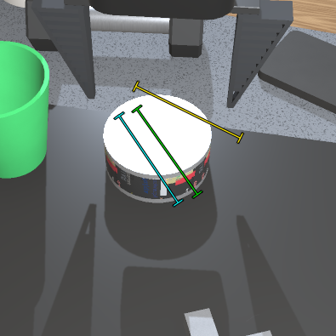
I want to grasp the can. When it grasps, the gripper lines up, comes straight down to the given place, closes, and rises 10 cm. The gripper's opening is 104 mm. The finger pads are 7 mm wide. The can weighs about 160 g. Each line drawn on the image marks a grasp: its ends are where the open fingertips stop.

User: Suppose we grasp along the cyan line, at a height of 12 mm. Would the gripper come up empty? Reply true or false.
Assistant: false
